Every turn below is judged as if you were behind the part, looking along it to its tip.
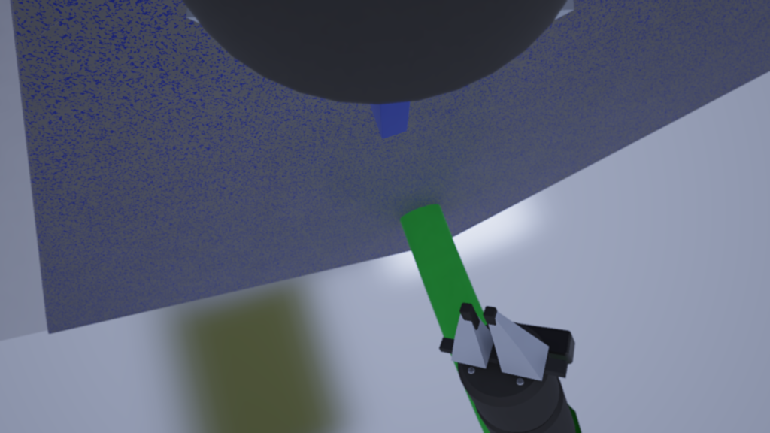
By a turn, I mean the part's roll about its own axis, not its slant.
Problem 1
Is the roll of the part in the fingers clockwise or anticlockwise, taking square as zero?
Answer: anticlockwise
